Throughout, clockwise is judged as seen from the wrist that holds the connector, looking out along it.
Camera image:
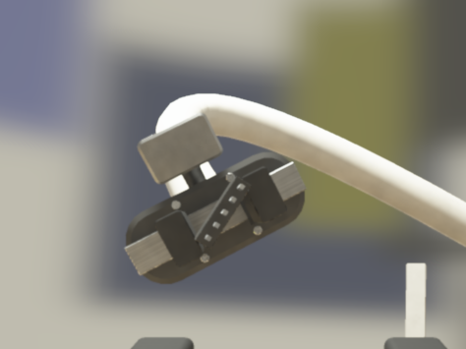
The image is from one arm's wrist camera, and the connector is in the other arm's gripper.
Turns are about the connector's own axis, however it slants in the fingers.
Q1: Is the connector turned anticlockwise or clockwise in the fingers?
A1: clockwise
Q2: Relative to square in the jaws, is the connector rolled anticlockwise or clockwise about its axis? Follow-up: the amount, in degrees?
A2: clockwise, 29 degrees
